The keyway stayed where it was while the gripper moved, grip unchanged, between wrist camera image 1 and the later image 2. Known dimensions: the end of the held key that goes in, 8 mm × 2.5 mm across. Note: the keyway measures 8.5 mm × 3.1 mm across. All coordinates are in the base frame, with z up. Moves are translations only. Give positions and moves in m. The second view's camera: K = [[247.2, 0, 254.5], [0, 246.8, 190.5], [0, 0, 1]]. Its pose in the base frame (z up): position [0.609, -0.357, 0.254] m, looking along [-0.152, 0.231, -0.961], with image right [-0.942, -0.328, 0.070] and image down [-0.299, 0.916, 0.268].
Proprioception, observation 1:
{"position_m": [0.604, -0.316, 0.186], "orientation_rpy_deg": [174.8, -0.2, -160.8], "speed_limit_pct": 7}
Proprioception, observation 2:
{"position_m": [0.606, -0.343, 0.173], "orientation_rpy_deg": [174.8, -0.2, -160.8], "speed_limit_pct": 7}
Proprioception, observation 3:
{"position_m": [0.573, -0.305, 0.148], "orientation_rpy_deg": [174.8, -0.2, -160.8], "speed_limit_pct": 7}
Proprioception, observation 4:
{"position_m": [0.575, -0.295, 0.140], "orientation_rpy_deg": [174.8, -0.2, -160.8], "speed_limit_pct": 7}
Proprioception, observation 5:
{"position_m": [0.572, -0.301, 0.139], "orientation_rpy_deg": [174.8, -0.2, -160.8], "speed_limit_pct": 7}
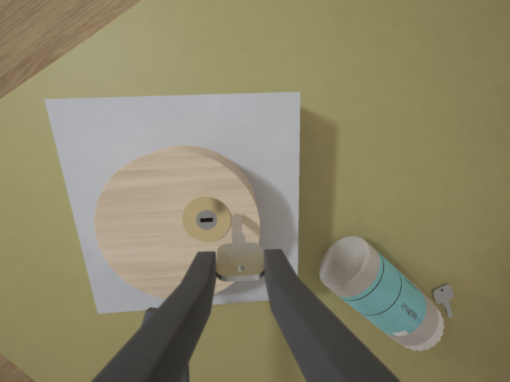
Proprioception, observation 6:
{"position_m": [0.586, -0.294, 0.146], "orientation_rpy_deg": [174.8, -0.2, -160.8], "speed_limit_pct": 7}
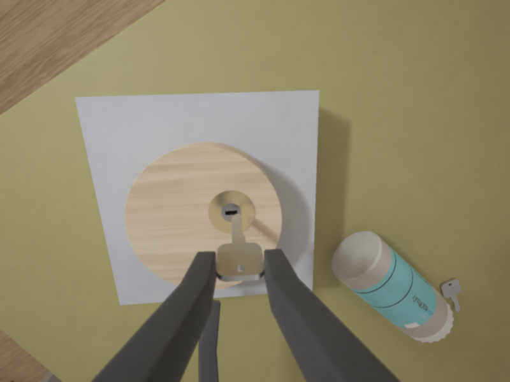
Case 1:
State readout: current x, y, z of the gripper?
[0.586, -0.294, 0.146]
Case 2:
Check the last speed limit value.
7%
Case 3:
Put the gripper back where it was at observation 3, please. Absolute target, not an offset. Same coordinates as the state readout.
[0.573, -0.305, 0.148]
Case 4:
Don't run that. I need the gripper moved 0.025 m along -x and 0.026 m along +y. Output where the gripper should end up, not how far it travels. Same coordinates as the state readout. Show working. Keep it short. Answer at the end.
Now at [0.586, -0.294, 0.146]
Move by [-0.025, 0.026, 0.000]
x: 0.586 - 0.025 = 0.561
y: -0.294 + 0.026 = -0.268
z: 0.146 + 0.000 = 0.146
Final answer: [0.561, -0.268, 0.146]
